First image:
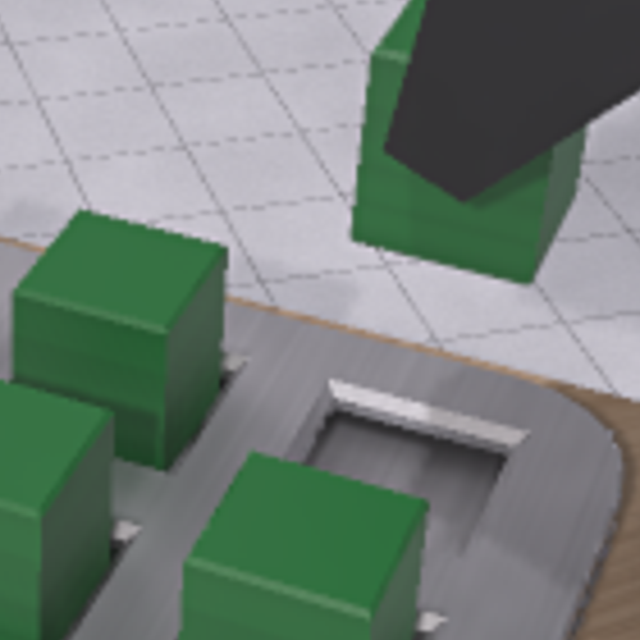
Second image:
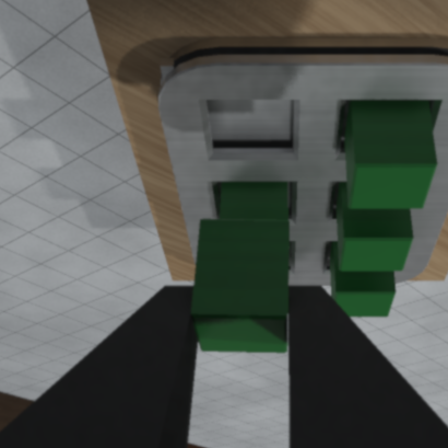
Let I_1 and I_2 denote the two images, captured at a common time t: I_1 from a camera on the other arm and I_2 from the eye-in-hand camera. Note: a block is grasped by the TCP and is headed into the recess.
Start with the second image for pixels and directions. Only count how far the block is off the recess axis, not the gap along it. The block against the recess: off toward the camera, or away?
toward the camera
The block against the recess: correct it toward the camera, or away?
away
